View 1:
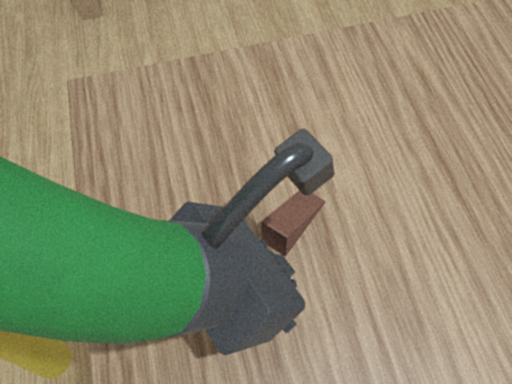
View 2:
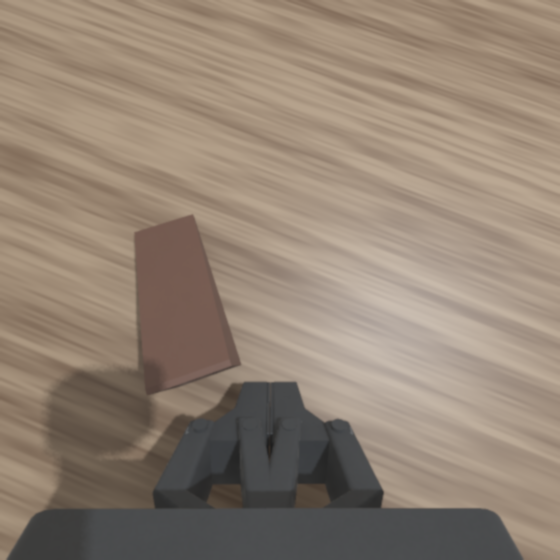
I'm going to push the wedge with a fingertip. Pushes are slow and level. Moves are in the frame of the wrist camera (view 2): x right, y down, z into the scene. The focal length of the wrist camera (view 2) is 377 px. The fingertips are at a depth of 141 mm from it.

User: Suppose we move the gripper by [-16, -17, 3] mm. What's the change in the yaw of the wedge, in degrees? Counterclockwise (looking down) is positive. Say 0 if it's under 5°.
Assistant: 0
